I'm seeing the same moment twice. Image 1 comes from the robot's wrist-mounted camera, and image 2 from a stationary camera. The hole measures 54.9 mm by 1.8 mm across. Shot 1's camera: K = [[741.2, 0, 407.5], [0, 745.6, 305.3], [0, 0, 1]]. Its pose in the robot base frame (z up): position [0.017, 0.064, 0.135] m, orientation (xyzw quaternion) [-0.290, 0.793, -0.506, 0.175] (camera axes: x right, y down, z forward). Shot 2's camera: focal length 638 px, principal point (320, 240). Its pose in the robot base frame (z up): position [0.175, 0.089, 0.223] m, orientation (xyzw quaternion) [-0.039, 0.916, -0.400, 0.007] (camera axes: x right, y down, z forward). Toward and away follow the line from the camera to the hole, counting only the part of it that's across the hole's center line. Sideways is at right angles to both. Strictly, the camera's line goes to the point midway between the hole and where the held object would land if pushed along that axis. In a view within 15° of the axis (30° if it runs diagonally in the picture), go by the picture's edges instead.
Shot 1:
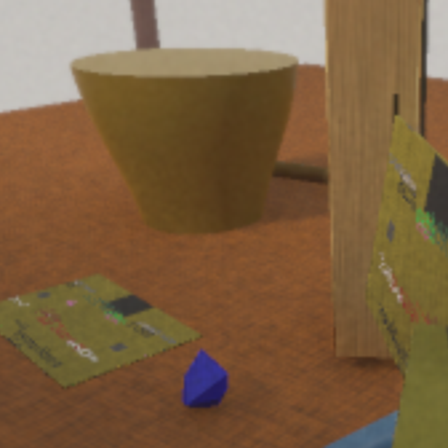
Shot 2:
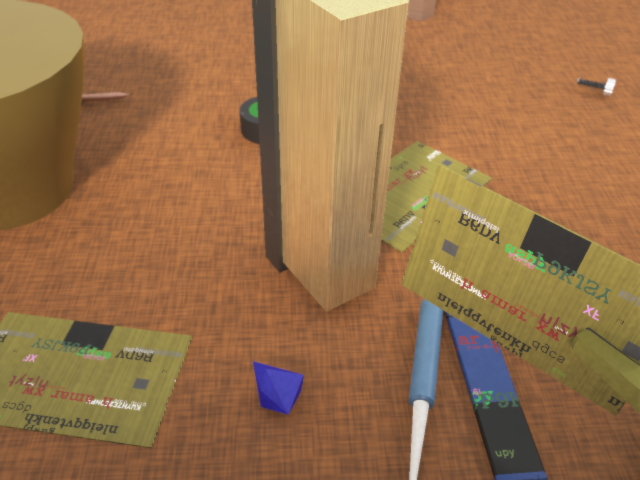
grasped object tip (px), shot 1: (380, 211)
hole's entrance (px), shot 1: (395, 183)
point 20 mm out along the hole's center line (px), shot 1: (391, 202)
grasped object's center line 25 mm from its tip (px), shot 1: (403, 246)
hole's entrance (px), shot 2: (375, 184)
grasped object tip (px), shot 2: (418, 228)
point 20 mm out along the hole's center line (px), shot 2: (408, 212)
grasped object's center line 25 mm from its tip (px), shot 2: (479, 262)
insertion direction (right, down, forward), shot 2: [-0.55, -0.58, 0.61]
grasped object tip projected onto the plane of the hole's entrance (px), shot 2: (370, 186)
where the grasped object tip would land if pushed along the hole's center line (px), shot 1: (386, 182)
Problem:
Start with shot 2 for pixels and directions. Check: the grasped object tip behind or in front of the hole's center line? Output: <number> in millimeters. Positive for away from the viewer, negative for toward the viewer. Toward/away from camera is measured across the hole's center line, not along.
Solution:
-1.9
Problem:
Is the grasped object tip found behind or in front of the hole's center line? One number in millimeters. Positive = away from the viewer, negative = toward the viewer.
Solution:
-1.9
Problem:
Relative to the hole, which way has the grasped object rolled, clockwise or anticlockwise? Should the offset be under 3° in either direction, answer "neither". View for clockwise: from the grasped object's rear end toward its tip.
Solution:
clockwise
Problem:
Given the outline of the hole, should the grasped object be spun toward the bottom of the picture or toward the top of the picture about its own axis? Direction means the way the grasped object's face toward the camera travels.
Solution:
down
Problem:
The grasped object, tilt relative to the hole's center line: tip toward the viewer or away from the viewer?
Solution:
toward
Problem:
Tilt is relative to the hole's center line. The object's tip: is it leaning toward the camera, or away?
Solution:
toward
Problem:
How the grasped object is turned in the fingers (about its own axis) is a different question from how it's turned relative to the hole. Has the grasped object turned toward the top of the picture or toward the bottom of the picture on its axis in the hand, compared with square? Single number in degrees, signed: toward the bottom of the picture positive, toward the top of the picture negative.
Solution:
0.0
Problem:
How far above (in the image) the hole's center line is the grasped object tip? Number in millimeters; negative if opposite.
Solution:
-2.0
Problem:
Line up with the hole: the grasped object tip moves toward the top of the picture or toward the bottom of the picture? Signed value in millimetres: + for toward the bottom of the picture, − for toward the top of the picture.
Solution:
-2.0
